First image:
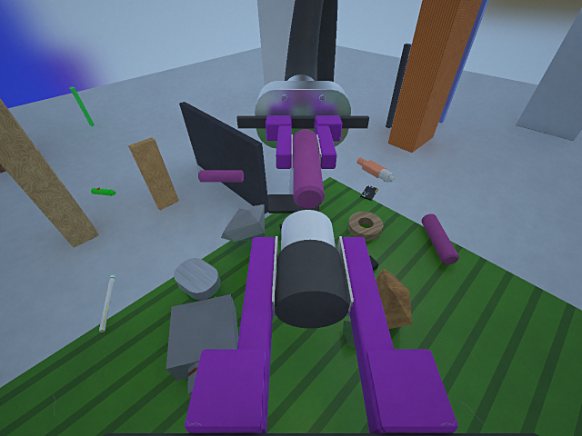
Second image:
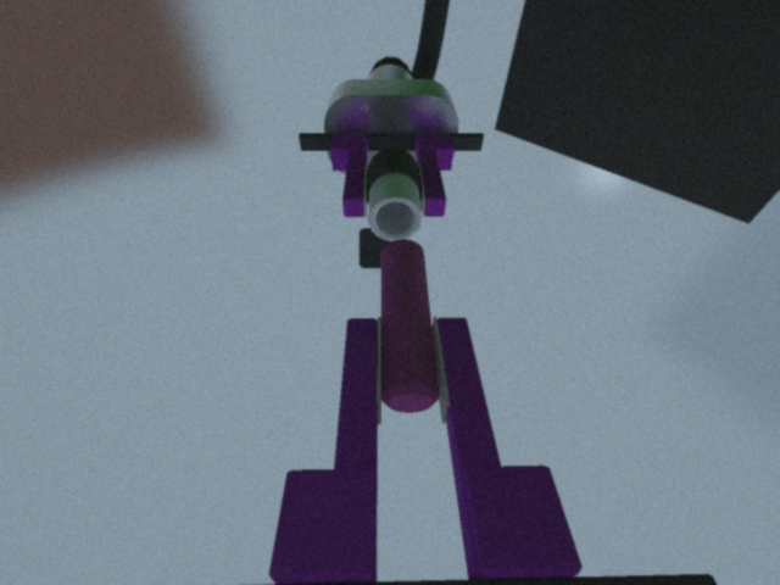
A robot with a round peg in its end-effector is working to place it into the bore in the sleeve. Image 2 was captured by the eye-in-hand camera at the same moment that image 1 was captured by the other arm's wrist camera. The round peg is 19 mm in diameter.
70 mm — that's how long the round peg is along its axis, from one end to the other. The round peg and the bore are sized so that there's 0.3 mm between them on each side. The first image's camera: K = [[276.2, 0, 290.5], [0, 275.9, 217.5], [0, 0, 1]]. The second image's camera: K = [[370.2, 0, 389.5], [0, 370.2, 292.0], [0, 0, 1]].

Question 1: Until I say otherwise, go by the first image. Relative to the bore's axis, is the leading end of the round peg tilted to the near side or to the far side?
far side
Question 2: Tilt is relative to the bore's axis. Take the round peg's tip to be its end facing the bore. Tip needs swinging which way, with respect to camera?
Toward the camera.
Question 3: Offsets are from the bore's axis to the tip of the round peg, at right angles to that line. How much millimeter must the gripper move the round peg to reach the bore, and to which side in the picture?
2.4 mm to the left
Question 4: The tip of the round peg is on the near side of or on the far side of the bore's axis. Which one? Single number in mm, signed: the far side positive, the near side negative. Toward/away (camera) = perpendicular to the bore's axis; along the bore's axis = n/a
1.9
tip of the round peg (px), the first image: (309, 199)
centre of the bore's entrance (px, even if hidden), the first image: (306, 228)
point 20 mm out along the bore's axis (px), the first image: (305, 204)
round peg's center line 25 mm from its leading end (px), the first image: (307, 174)
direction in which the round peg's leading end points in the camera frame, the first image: [0.00, 0.72, -0.69]
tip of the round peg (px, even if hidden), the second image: (402, 252)
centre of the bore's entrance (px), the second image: (395, 220)
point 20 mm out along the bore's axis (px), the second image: (396, 246)
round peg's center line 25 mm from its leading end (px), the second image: (404, 295)
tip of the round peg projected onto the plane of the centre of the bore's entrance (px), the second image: (400, 217)
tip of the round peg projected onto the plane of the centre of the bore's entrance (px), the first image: (311, 230)
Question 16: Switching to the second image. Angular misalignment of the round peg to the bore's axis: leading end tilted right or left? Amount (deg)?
0°
